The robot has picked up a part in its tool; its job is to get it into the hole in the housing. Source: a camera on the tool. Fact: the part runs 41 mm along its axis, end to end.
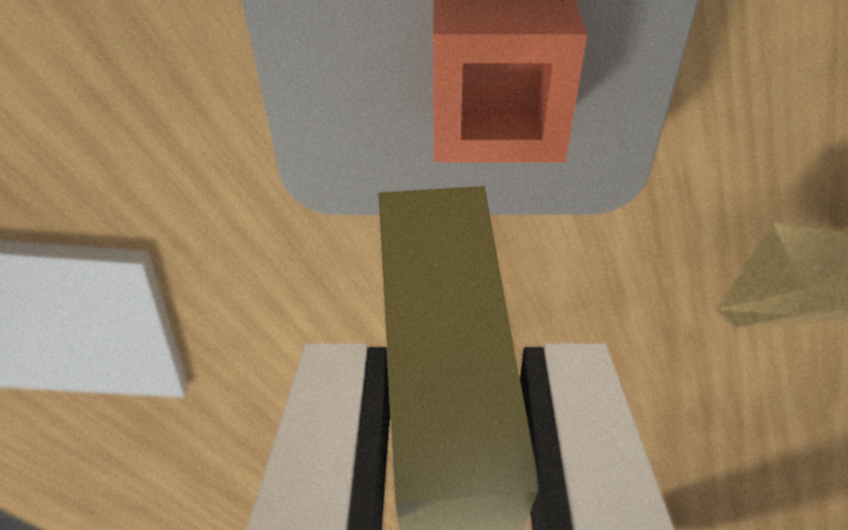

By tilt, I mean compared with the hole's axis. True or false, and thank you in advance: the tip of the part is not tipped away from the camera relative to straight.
True

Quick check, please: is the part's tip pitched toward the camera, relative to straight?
Yes

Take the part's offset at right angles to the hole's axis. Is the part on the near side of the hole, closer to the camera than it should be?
Yes

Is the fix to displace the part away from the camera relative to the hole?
Yes

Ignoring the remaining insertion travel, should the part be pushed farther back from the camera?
Yes.

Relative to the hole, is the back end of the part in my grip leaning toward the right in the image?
Yes

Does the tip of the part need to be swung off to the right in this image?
Yes.

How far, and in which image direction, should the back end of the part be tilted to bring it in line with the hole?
5° to the left

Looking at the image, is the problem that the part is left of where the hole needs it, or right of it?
It's left of it.

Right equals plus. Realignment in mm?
12.9 mm

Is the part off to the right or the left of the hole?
It's off to the left.
